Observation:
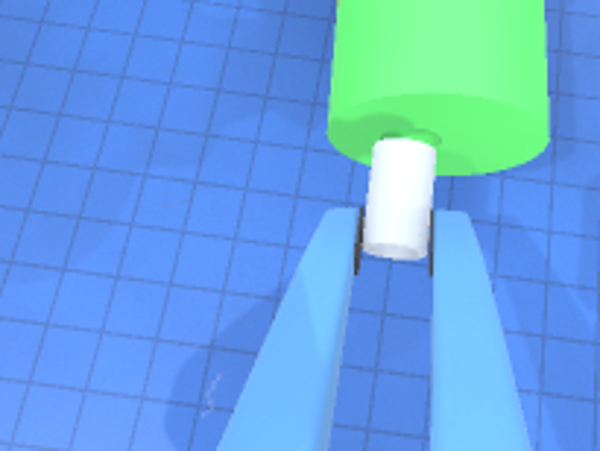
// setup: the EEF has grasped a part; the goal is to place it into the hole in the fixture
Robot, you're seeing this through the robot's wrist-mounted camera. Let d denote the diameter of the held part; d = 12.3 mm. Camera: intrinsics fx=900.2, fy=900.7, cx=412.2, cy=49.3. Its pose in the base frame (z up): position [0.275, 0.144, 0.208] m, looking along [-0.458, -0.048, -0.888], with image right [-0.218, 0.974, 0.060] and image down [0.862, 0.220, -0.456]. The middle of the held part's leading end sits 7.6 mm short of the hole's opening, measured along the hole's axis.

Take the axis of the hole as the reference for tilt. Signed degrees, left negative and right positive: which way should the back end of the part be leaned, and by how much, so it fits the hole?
+4°
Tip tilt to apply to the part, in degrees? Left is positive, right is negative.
+4°
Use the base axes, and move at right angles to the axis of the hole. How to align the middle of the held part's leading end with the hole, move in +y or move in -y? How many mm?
+y, 1.7 mm
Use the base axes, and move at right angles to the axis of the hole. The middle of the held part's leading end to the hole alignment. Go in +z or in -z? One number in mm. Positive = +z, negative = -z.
-14.1
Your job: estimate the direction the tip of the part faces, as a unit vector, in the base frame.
[-0.99, -0.12, 0.06]
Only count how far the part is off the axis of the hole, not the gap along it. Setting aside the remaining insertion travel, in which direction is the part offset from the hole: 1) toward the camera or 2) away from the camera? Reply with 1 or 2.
1
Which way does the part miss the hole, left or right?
left
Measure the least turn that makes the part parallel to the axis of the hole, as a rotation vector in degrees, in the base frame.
[1, -3, 4]
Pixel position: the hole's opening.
(411, 139)
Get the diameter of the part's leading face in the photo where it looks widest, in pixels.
63 px
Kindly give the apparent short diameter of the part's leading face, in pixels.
19 px
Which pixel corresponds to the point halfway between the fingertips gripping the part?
(397, 219)
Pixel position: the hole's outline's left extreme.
(379, 138)
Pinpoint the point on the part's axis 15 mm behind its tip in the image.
(396, 224)
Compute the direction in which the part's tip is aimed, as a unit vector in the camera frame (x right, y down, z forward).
[0.10, -0.91, 0.41]
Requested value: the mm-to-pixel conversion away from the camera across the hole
1.7
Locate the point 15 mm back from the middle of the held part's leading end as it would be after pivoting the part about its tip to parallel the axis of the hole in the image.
(402, 224)
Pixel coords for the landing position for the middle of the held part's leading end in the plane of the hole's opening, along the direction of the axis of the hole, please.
(406, 113)
